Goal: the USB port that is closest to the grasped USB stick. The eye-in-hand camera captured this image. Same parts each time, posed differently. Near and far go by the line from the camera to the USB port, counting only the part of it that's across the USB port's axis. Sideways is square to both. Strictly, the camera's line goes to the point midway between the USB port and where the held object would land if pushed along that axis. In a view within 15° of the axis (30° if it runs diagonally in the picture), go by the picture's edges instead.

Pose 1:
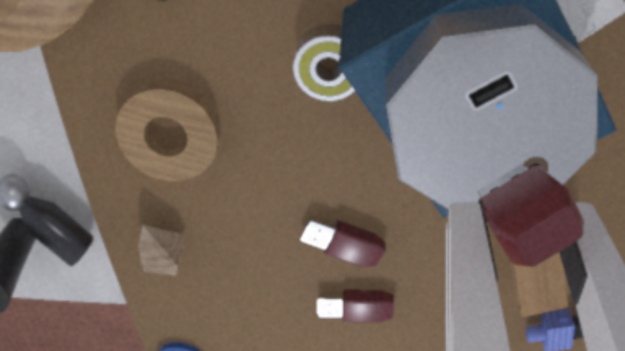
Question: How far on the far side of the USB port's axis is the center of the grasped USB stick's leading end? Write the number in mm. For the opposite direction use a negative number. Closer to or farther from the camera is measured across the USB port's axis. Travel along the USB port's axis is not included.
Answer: 2.0
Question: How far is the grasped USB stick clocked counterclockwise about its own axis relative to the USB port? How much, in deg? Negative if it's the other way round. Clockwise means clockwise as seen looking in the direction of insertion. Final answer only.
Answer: -1
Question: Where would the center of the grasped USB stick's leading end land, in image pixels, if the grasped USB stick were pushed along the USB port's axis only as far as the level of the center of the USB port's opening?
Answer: (477, 102)
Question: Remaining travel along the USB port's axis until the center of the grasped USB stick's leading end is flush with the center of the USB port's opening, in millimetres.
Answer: 40.4 mm

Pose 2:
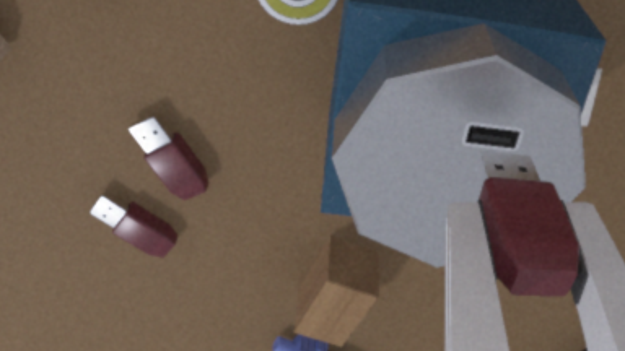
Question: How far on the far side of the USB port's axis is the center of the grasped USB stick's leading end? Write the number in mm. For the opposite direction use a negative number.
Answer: -1.6
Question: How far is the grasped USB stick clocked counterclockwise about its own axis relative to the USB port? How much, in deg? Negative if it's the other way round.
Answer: 0
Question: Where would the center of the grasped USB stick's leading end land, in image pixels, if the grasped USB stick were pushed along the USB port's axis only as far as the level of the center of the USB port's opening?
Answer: (494, 130)
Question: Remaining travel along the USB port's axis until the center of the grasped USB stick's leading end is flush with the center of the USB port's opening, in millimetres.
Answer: 12.1 mm

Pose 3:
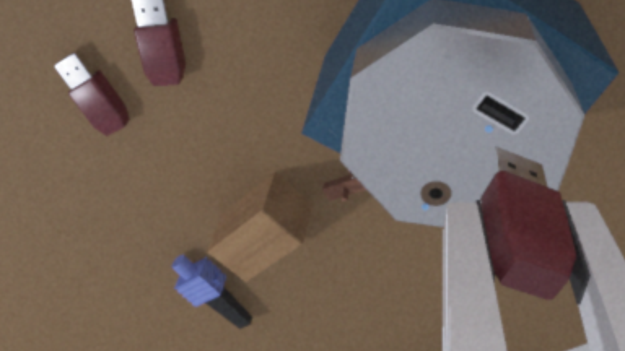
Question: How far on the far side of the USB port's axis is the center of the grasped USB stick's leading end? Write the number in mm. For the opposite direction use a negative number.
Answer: -1.1
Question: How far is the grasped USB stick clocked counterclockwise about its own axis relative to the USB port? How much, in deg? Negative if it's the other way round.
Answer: 9
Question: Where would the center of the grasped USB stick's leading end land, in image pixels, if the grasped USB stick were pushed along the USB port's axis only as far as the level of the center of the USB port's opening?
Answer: (504, 109)
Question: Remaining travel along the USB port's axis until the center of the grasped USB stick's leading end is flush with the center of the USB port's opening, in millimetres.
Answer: 23.5 mm

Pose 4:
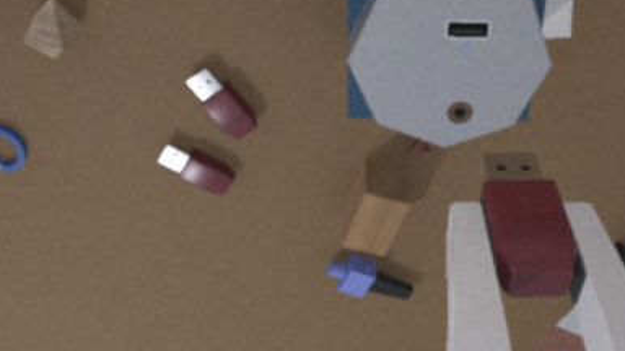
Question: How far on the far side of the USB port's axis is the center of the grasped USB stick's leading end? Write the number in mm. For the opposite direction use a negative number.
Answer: 0.0
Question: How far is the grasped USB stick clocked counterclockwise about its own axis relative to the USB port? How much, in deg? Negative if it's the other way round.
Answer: 0
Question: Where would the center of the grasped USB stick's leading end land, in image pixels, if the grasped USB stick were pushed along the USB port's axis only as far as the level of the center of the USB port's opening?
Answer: (468, 29)
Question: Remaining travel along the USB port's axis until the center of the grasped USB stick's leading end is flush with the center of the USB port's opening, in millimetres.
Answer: 66.4 mm

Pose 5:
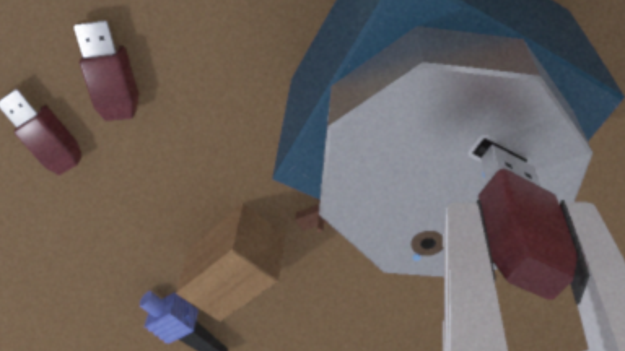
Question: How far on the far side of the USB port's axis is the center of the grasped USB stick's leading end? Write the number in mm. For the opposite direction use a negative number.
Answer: 0.9
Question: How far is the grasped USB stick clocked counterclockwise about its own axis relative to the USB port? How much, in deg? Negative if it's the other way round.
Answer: 0
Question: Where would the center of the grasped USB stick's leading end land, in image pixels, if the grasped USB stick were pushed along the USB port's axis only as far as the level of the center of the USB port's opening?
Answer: (506, 158)
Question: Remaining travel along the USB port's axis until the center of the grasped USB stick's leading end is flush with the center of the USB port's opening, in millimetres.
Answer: 1.9 mm

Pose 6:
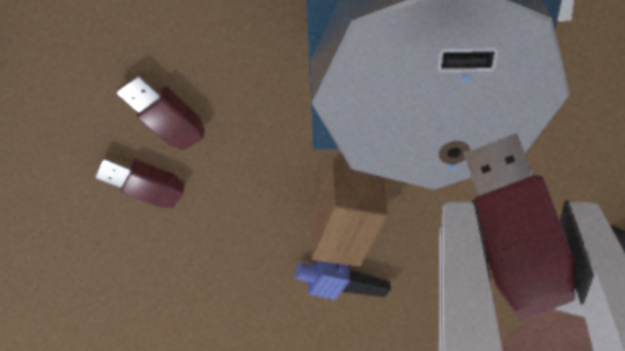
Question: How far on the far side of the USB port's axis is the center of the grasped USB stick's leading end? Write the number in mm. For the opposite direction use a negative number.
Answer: 5.2
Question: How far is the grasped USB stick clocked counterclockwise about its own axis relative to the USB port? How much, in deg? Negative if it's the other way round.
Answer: 24
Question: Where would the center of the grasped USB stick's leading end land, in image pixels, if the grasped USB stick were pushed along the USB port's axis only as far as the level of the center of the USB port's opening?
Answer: (469, 77)
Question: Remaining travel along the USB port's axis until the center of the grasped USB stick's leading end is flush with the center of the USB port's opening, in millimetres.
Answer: 24.2 mm

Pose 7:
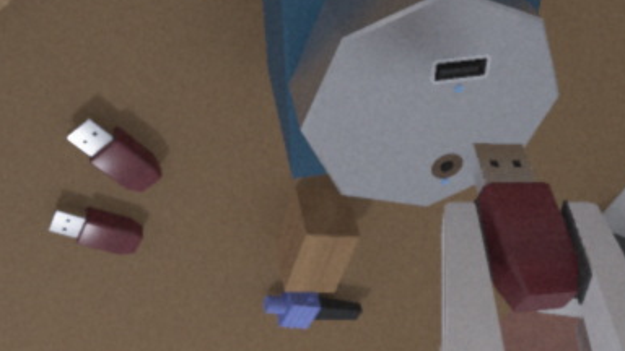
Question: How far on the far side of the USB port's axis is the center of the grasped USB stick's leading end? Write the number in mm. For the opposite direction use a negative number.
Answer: 8.1
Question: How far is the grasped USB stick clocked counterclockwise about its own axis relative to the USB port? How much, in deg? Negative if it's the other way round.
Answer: -9
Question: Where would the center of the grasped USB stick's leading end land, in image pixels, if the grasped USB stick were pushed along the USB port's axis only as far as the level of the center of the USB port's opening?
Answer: (464, 97)
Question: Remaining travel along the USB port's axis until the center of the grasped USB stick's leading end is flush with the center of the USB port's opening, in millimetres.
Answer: 18.5 mm

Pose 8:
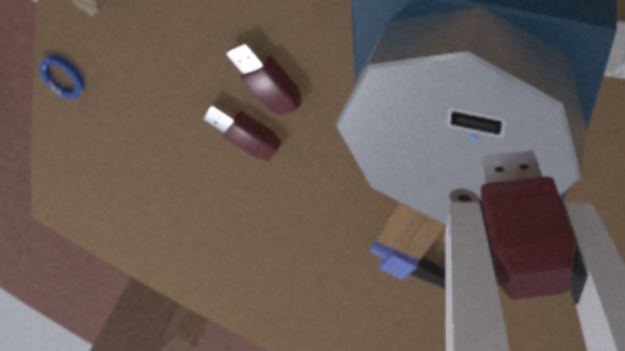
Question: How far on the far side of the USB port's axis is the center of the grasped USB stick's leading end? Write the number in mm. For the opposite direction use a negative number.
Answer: -5.0
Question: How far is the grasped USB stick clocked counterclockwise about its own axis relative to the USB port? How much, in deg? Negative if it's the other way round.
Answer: 8
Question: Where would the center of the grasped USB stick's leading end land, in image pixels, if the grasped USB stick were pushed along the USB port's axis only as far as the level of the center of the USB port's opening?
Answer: (516, 117)
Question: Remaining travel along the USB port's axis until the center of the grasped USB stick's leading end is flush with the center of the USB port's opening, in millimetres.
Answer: 13.8 mm
